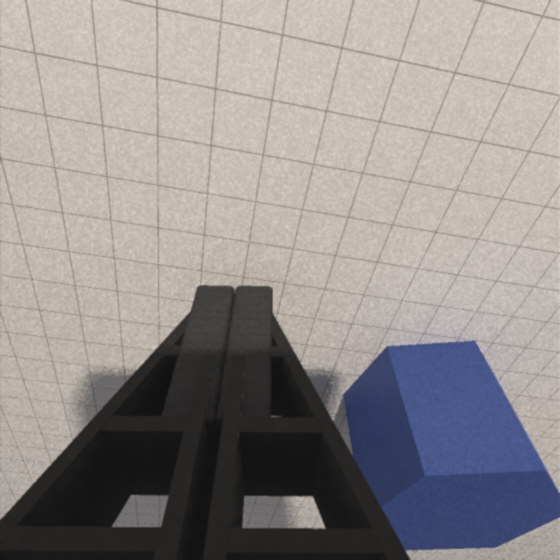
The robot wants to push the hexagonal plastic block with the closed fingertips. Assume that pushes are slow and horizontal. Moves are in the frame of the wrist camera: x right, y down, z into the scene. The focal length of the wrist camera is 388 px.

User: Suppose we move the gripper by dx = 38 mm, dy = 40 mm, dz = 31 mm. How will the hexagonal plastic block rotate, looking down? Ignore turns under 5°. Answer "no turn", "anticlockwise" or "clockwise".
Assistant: anticlockwise

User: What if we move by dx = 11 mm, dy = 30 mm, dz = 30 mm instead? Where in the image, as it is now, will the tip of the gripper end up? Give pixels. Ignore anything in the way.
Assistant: (279, 397)
